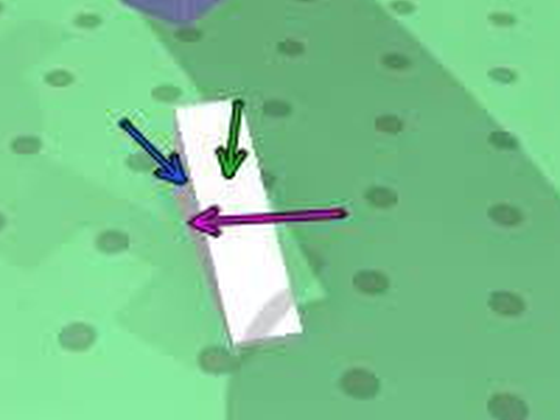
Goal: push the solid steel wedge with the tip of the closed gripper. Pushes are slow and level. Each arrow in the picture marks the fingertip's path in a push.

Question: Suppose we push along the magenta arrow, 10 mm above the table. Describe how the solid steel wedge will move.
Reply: It slides, and turns clockwise by about 50° (seen from above).
